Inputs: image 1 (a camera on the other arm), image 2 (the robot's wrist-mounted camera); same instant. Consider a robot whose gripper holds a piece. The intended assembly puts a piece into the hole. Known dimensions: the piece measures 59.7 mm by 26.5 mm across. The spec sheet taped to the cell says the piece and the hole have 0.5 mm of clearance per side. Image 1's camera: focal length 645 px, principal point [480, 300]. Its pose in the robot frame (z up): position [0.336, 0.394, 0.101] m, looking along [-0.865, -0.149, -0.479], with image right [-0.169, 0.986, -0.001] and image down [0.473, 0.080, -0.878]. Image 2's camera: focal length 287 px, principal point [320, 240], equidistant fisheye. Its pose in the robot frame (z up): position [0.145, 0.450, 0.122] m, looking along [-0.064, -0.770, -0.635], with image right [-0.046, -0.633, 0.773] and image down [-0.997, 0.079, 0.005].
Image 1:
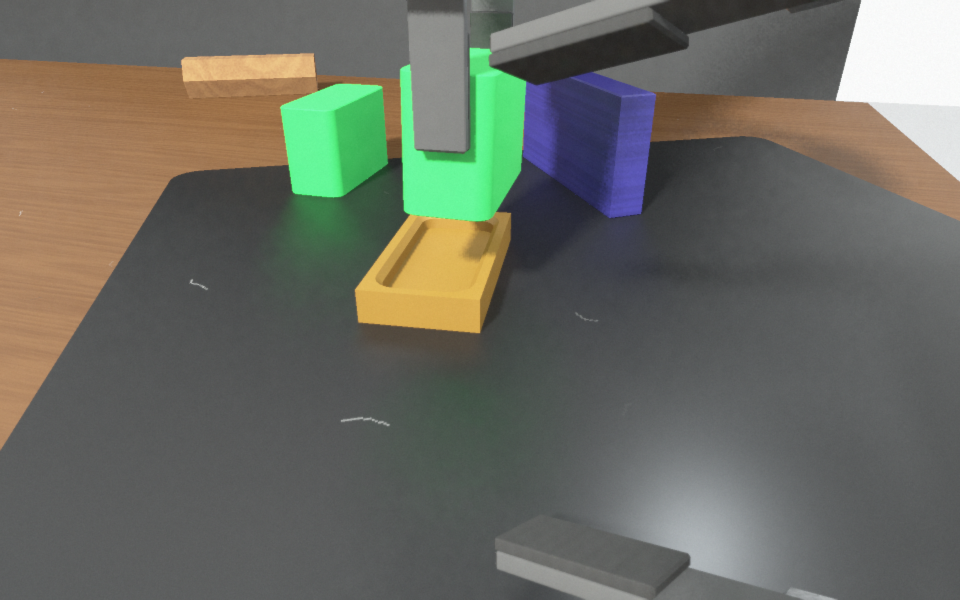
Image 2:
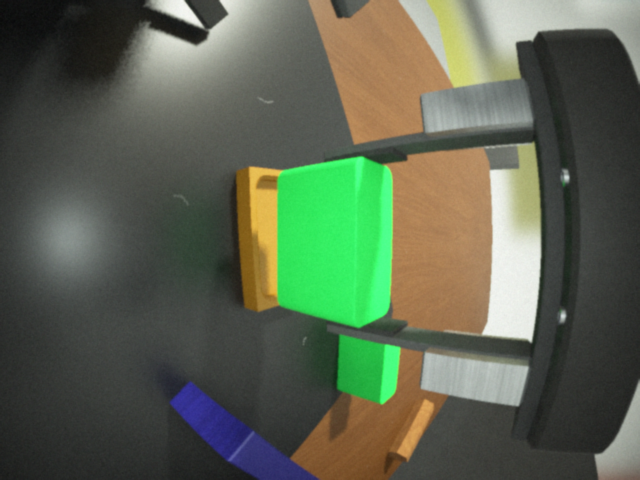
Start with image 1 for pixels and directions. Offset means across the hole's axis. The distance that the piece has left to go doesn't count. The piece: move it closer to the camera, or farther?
Farther
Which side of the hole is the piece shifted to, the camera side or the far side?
The camera side, 1.8 mm.
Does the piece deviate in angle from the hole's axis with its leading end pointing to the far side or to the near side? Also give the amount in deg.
Near side, 1 deg
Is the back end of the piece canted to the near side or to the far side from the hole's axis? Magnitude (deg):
Far side, 1 deg
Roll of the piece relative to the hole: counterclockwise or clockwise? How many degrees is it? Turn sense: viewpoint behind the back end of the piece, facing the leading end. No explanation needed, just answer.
Clockwise, 3 deg
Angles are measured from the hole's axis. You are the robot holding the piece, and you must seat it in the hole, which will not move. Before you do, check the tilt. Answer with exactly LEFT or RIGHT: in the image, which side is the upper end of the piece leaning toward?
RIGHT
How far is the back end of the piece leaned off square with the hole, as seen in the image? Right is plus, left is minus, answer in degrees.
2°
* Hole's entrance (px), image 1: [442, 246]
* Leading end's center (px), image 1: [468, 188]
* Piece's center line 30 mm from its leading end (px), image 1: [470, 93]
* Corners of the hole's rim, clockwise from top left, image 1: [425, 212], [495, 217], [465, 290], [377, 283]
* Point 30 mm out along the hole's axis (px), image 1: [440, 160]
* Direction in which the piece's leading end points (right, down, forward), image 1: [-0.03, 0.89, 0.46]
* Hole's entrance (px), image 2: [281, 237]
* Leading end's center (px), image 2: [298, 239]
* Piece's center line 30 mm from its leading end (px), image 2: [354, 241]
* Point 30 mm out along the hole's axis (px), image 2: [326, 237]
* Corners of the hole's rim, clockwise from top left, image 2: [258, 177], [296, 181], [302, 288], [265, 299]
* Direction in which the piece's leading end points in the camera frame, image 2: [-0.76, -0.04, 0.65]
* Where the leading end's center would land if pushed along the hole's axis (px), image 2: [268, 238]
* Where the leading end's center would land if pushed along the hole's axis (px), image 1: [468, 248]
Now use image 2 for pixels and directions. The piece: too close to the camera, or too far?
Too close
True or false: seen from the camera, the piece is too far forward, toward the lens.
True
